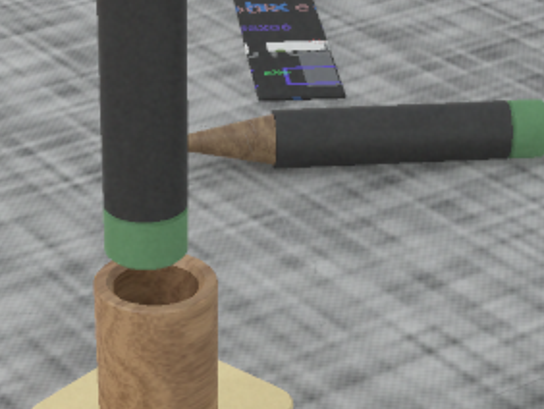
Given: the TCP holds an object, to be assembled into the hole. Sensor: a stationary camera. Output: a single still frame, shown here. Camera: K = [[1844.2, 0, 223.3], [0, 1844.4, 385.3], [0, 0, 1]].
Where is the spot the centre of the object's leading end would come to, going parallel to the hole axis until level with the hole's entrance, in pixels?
(147, 293)
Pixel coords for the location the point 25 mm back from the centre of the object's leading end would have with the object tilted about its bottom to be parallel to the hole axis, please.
(143, 138)
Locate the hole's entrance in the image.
(155, 280)
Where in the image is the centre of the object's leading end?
(146, 252)
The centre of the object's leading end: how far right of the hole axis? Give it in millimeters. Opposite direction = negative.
-1.7
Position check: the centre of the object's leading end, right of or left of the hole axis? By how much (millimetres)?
1.7 mm left
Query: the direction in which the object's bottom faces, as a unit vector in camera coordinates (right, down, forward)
[-0.01, 0.84, 0.55]
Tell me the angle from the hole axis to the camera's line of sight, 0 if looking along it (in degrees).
60
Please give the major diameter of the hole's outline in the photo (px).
86
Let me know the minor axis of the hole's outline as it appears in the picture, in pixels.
43
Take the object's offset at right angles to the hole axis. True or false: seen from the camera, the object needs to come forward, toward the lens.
False
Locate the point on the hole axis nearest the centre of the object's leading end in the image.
(154, 239)
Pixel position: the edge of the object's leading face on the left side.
(109, 252)
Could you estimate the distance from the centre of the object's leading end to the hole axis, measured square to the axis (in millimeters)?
5.5
